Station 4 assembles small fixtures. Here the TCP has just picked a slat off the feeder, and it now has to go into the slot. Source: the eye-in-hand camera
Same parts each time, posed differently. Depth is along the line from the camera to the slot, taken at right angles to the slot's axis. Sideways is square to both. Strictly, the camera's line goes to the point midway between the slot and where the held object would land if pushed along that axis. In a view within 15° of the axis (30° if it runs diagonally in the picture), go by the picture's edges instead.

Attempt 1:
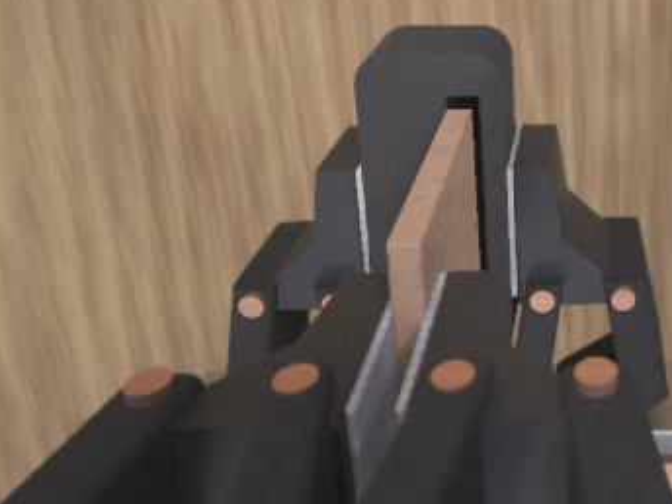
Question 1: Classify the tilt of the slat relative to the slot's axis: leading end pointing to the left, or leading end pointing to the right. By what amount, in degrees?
0°

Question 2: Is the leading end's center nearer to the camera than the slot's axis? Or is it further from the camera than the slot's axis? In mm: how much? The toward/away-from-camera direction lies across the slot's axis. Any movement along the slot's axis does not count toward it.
0 mm

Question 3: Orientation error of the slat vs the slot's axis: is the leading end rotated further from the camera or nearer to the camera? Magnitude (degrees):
0°

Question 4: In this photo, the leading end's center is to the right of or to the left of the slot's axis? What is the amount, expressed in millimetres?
0 mm

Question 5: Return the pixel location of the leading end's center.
(466, 226)

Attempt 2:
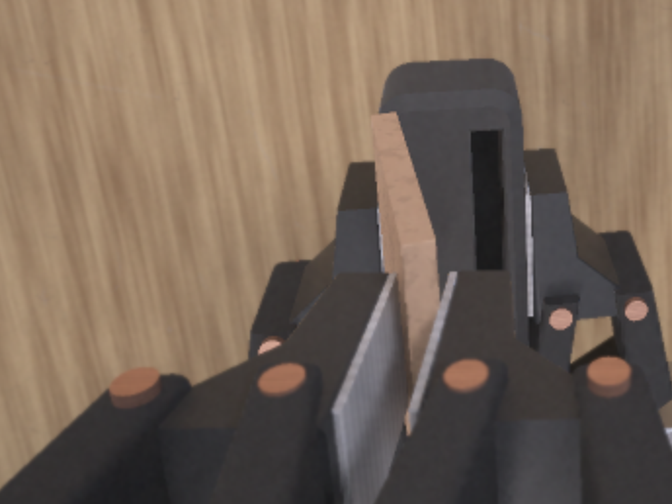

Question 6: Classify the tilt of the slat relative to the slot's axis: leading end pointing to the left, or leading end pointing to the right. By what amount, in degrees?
9° left

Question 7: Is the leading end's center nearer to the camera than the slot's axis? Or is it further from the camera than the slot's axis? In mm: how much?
7 mm nearer

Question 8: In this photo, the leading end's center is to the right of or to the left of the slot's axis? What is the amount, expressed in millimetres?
17 mm left

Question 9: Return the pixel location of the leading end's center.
(393, 231)

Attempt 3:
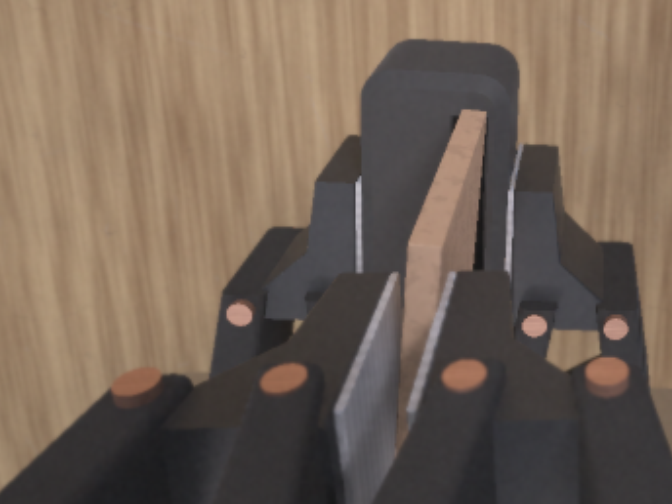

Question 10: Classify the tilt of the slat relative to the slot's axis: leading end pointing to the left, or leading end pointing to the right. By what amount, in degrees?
0°

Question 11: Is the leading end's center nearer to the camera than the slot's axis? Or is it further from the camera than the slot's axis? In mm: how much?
3 mm nearer

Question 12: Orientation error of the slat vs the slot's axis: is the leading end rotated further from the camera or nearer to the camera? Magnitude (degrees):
0°

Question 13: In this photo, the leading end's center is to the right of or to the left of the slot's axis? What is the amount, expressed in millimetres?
1 mm left

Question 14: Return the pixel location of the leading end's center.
(464, 226)

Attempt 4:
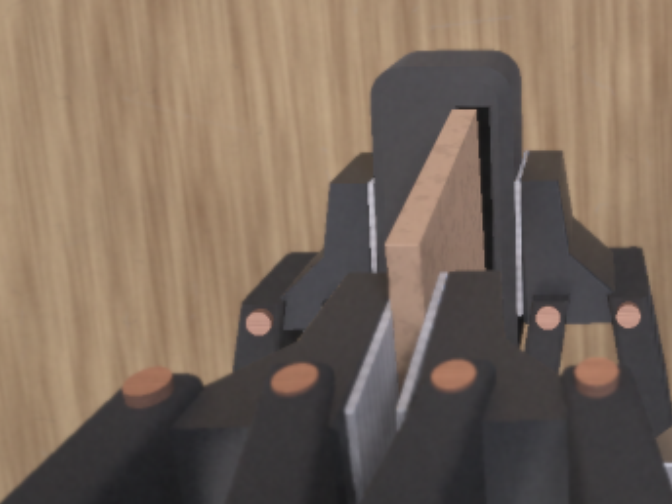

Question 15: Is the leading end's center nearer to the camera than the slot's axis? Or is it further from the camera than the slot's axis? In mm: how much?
3 mm nearer

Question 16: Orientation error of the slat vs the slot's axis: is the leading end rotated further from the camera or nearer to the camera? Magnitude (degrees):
8° nearer

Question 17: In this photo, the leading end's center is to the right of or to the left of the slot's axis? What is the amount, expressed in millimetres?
1 mm left

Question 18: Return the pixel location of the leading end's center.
(471, 226)
